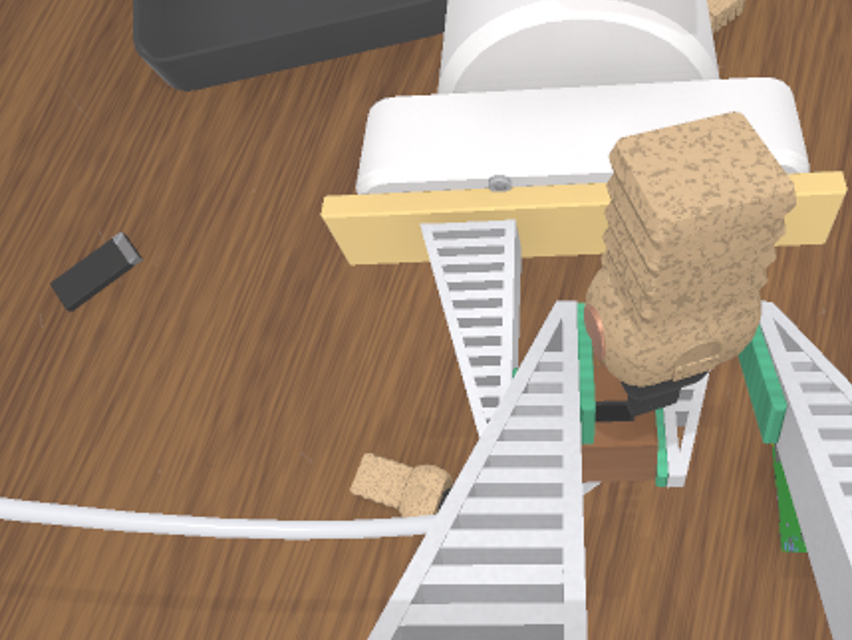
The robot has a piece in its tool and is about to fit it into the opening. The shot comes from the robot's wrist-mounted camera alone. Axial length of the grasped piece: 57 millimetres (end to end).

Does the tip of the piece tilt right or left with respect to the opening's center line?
Left
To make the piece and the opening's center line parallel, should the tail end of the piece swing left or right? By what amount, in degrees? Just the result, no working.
Left, 4 deg
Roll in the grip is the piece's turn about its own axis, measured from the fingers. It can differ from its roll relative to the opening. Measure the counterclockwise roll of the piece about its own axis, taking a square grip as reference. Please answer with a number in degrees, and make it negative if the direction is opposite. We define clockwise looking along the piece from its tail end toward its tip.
+19
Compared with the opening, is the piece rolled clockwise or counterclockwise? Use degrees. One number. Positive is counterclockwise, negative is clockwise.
+19
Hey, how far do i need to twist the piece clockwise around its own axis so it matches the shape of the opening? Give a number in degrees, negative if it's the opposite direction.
+19
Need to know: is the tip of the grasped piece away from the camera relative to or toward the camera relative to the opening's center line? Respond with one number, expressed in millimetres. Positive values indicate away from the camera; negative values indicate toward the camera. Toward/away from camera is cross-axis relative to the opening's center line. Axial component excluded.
+1.1
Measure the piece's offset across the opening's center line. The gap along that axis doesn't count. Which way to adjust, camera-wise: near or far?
Near.
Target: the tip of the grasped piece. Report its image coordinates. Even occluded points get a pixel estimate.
(651, 404)
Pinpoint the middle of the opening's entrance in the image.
(604, 411)
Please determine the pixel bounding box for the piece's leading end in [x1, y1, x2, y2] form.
[627, 392, 675, 417]
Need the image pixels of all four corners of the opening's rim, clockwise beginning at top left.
(578, 404), (630, 402), (631, 418), (578, 420)
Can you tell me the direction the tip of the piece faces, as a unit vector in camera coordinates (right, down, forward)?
[-0.02, 0.59, 0.80]
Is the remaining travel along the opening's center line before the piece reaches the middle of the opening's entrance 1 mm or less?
Yes
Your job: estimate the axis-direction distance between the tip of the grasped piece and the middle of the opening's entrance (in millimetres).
0.5 mm
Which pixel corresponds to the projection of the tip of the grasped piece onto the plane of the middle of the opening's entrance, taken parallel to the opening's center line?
(651, 406)
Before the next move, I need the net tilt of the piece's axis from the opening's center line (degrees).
4 deg
